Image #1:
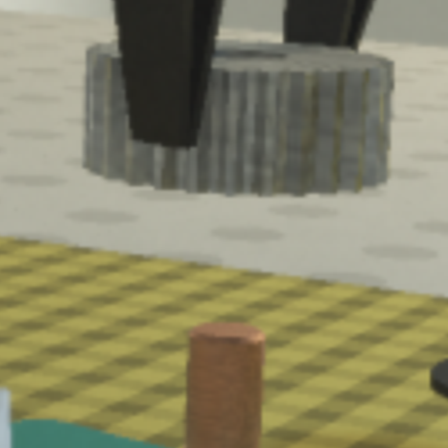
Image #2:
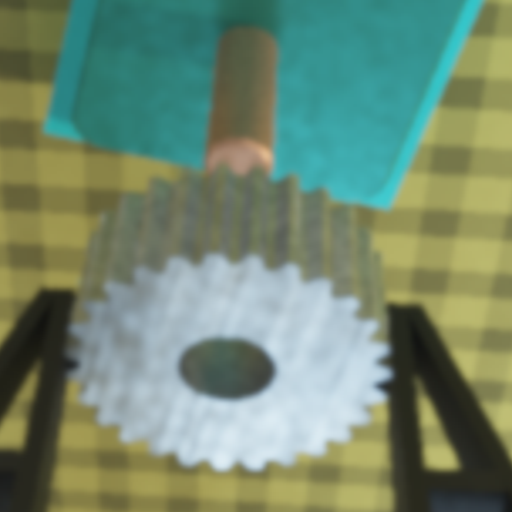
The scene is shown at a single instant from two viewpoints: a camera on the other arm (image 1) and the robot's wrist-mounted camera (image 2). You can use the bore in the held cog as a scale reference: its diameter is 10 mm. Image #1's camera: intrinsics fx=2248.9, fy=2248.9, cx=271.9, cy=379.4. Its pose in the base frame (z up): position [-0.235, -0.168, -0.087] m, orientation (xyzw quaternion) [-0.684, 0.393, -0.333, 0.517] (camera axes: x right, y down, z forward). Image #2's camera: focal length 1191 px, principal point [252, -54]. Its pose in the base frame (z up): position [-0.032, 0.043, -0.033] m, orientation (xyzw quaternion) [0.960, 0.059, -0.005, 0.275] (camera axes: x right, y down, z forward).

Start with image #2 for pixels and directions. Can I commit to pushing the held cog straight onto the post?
Yes. It's lined up and straight, so slide it straight on.
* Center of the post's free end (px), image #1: [227, 329]
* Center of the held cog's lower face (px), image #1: [235, 171]
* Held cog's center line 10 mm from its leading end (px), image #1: [239, 77]
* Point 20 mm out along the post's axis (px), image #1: [235, 144]
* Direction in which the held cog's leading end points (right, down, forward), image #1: [-0.05, 0.97, 0.24]
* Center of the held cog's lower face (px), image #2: [234, 274]
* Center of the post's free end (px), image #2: [238, 167]
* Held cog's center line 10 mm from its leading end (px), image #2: [228, 349]
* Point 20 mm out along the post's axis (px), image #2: [228, 296]
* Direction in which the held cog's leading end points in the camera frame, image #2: [0.04, -0.53, 0.85]
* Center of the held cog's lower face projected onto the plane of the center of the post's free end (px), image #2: [241, 167]
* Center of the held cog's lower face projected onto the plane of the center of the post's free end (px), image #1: [228, 328]
